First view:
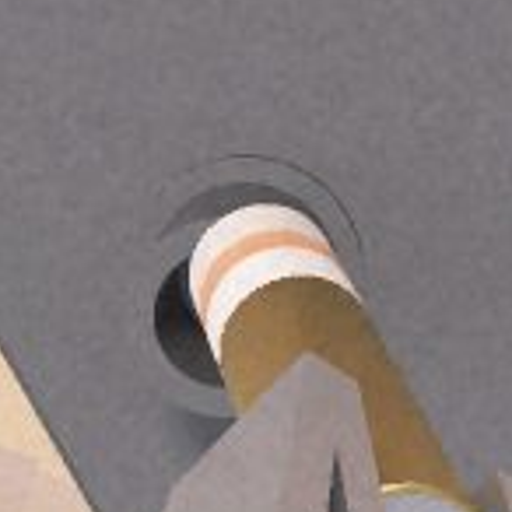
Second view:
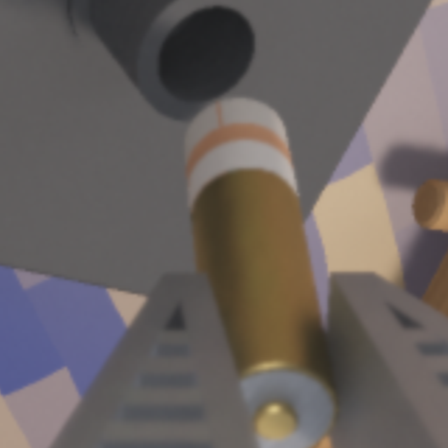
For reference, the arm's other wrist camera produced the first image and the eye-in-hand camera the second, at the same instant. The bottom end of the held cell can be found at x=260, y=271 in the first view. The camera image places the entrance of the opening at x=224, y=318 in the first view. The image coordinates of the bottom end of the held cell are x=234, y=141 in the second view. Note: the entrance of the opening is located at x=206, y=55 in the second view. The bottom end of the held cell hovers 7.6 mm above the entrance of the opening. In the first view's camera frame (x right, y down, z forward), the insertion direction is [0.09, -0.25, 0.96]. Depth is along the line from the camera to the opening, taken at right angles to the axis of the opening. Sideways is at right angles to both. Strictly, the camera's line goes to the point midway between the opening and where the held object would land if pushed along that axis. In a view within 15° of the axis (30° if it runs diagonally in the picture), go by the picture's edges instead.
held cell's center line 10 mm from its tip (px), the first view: x=286, y=326
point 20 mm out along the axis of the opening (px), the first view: x=193, y=386
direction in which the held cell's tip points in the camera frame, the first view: [-0.18, -0.41, 0.89]
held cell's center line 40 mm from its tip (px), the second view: x=270, y=384
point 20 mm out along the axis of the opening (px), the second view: x=284, y=144
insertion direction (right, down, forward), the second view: [-0.24, -0.61, 0.75]
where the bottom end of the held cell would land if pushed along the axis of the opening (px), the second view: x=207, y=108
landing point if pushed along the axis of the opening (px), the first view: x=269, y=250
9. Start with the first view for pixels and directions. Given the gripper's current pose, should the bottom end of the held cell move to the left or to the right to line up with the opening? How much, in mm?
left, 3 mm
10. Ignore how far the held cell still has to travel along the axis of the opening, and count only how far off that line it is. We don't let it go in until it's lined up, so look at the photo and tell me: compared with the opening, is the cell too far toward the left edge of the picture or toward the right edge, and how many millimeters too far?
Toward the right edge, 3 mm
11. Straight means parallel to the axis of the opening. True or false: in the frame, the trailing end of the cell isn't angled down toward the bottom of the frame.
False
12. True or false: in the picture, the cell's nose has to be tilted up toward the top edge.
False
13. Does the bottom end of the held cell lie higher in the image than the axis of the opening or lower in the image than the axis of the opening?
higher
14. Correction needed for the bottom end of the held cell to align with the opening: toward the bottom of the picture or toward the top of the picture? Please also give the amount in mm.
down, 5 mm
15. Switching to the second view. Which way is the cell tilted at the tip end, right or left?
Right
